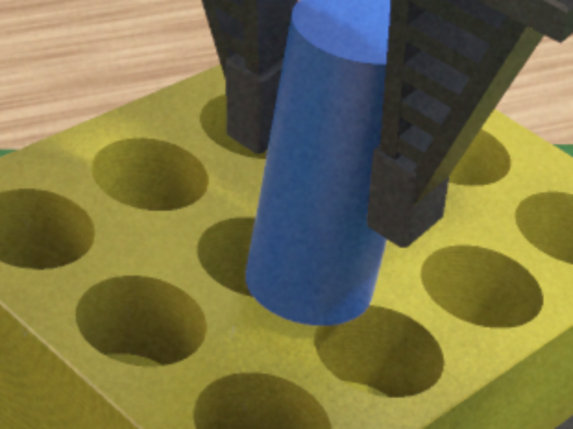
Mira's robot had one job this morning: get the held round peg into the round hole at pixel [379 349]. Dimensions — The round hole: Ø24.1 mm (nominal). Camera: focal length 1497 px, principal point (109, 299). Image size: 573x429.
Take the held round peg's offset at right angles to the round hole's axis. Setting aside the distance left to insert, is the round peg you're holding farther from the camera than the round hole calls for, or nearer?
Farther

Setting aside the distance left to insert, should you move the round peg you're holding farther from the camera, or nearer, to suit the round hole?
Nearer

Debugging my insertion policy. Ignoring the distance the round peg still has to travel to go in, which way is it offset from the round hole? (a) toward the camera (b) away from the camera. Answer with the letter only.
b

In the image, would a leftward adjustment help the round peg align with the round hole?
No

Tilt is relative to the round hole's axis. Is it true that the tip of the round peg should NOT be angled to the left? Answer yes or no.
no

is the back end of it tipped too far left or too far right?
left

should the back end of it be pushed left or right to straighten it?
right
